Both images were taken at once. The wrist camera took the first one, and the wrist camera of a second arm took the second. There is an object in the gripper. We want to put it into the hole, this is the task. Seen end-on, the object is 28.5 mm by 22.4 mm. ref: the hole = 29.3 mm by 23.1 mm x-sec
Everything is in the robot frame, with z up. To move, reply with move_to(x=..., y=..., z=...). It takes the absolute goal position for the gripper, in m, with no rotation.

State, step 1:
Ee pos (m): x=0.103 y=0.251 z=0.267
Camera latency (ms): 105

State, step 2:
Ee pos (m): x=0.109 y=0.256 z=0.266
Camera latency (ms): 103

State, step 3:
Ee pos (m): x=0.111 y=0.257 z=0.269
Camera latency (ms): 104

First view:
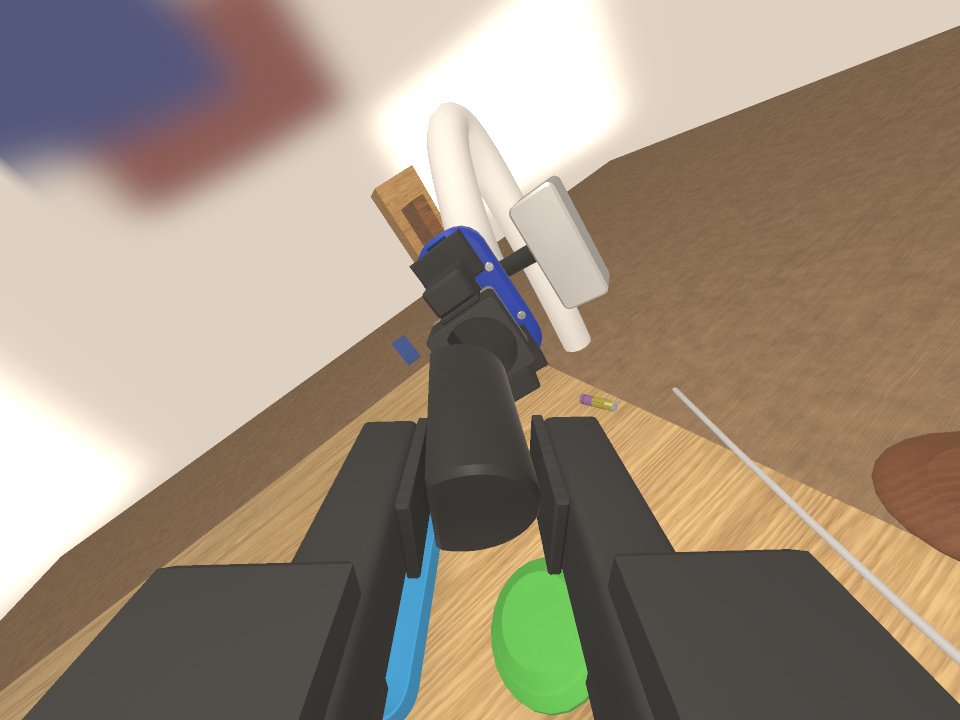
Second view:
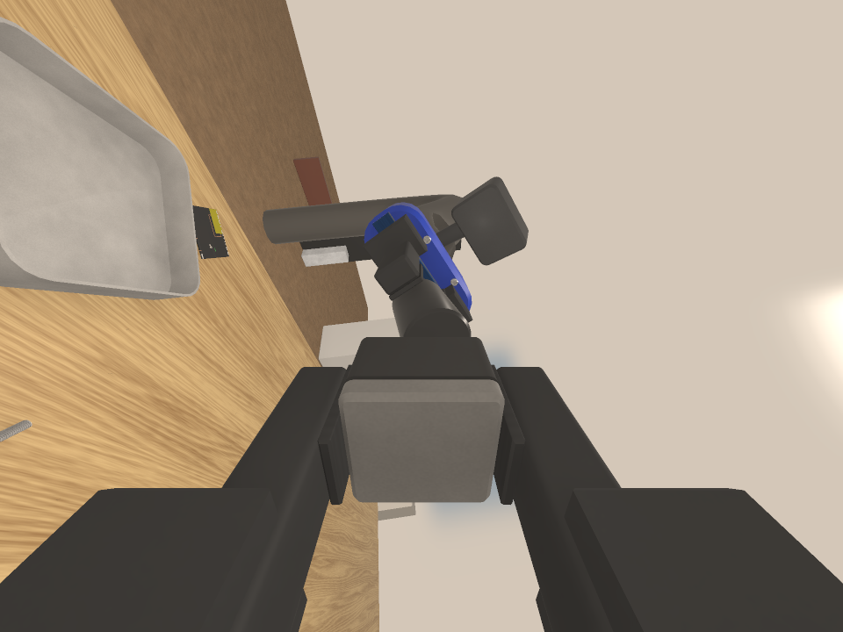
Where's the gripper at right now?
x=0.111 y=0.257 z=0.269
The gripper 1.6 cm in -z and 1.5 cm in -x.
move_to(x=0.096, y=0.257, z=0.253)
